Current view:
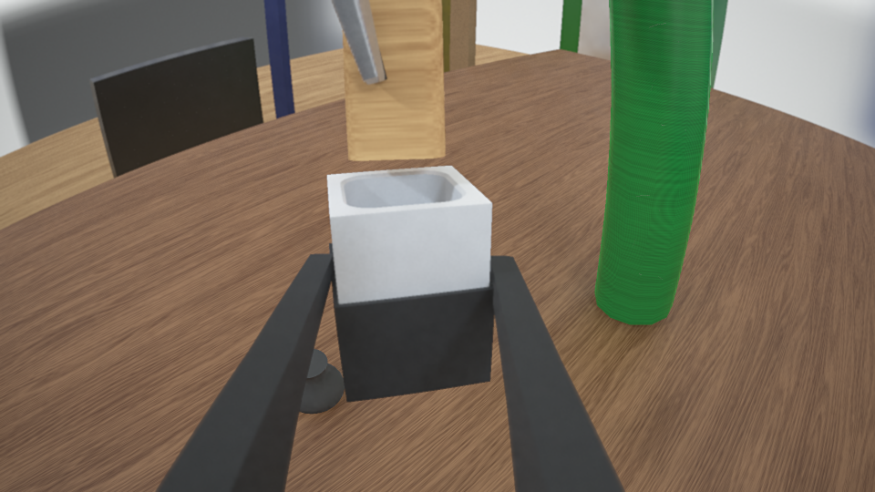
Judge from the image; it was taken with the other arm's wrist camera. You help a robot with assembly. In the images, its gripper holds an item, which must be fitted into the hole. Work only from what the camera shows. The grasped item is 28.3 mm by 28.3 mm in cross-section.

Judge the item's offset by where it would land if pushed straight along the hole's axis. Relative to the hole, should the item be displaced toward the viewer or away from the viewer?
Toward the viewer
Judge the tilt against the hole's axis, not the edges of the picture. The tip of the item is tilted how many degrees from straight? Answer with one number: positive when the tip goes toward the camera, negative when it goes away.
+5°
